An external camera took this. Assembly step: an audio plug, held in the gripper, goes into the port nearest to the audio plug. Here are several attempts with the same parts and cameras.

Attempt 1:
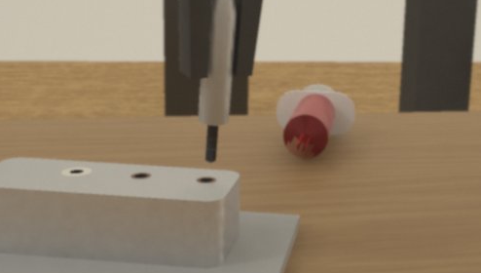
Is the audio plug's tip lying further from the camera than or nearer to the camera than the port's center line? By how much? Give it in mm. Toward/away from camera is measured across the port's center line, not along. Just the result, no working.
Further, 2.4 mm

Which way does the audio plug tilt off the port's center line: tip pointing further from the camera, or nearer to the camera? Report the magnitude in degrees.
Further, 7.6°
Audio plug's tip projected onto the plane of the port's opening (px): (210, 177)
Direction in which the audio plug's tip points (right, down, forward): [-0.12, 0.94, 0.32]

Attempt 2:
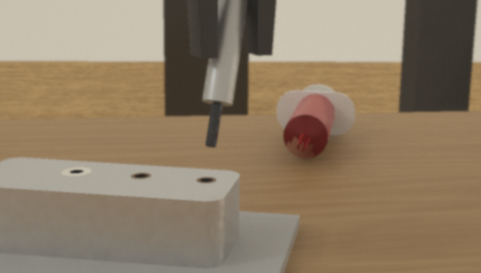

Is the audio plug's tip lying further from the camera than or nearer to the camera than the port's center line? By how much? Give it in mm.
Nearer, 3.6 mm

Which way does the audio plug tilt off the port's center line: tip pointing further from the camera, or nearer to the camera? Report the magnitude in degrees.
Nearer, 20.9°
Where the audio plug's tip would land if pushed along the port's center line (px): (210, 183)
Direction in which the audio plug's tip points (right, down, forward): [-0.12, 0.98, -0.18]

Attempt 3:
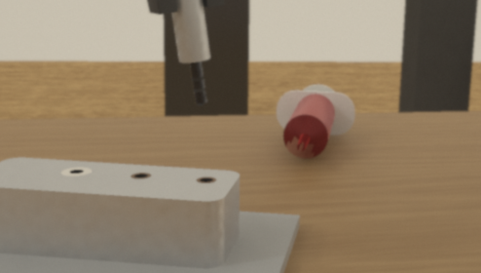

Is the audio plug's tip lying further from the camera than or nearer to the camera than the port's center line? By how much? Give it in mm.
Nearer, 1.3 mm

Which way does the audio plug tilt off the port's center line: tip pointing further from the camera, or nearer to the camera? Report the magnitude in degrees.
Further, 1.9°
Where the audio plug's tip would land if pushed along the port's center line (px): (201, 181)
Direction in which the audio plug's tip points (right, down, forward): [0.09, 0.96, 0.26]

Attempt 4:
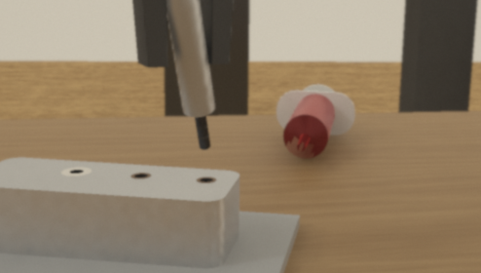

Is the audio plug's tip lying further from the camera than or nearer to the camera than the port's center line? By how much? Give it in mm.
Nearer, 4.6 mm

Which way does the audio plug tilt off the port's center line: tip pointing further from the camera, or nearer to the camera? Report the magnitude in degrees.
Further, 18.4°
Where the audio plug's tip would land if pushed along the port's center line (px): (205, 184)
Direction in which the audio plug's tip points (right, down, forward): [0.03, 0.86, 0.52]

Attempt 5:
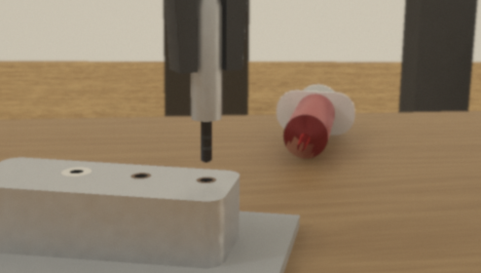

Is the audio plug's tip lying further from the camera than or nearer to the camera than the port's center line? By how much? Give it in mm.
0.0 mm

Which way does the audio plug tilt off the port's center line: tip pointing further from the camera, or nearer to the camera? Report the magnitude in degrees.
0.0°
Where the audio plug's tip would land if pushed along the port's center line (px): (206, 180)
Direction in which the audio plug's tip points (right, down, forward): [-0.04, 0.98, 0.20]

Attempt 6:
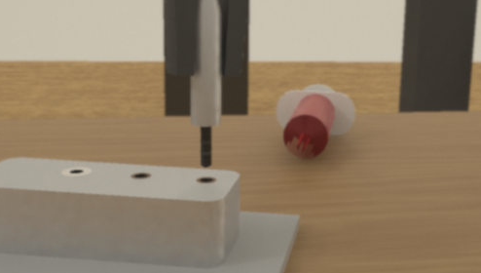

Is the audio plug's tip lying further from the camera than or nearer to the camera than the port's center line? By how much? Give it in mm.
Further, 0.1 mm

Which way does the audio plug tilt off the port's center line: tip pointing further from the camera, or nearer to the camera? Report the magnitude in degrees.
Nearer, 0.5°
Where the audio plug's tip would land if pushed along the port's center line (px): (206, 180)
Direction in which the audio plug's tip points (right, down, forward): [-0.04, 0.98, 0.20]

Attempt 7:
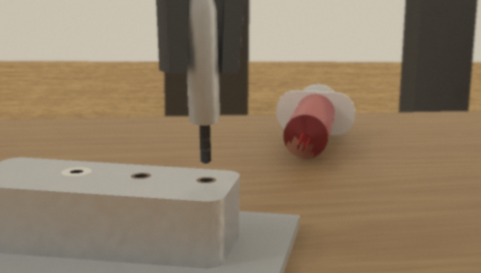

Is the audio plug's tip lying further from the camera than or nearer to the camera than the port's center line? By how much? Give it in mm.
Nearer, 0.2 mm

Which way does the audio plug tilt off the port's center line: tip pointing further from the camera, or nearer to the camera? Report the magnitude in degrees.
Further, 5.9°
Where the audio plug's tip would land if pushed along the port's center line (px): (205, 180)
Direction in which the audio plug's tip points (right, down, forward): [-0.03, 0.95, 0.31]

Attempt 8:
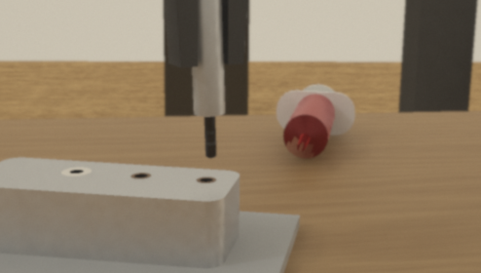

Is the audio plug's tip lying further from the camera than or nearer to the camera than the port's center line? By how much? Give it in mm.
Nearer, 3.5 mm

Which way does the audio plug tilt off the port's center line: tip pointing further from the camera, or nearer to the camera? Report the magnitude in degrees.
Further, 0.8°
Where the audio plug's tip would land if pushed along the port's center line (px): (211, 183)
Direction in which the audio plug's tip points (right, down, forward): [-0.01, 0.97, 0.22]
